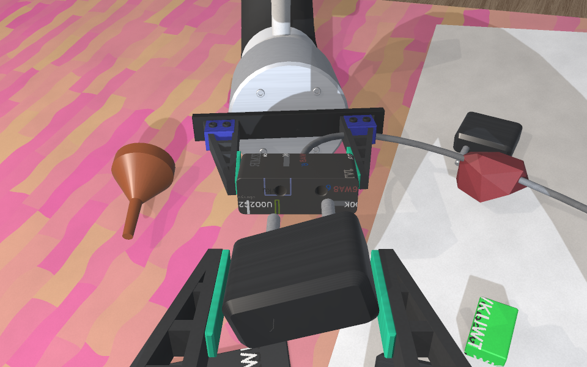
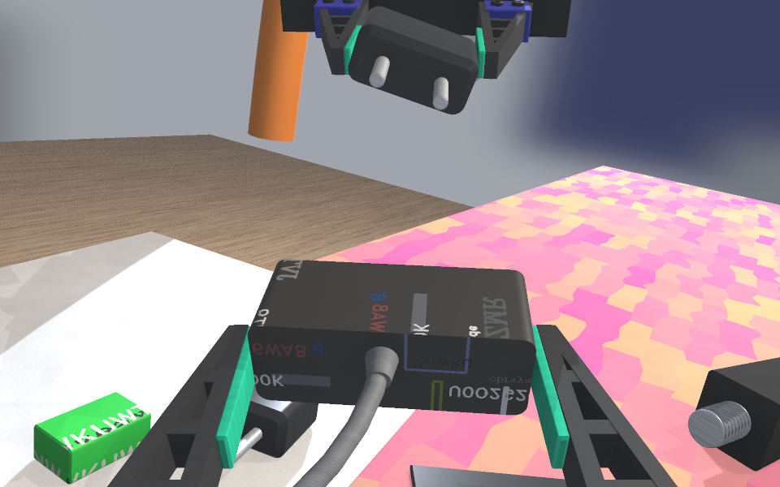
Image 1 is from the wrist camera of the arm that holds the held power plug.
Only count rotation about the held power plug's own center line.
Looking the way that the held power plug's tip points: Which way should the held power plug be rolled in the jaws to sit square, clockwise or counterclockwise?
Clockwise

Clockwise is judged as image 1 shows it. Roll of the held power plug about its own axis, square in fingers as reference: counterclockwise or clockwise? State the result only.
Counterclockwise

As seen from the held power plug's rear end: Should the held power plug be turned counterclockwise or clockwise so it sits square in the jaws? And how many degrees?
18° clockwise
